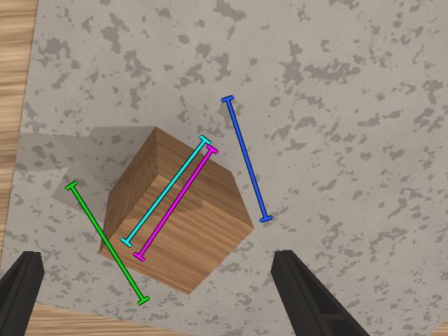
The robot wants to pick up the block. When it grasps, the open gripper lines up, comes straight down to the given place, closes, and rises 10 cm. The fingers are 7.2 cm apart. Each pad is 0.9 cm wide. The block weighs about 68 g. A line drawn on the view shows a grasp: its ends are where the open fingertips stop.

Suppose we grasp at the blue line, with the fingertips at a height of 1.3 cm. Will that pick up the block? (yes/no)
no
